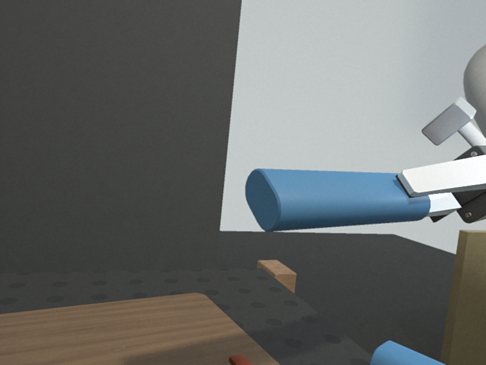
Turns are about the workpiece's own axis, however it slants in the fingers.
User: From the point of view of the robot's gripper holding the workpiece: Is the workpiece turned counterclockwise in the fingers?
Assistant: no
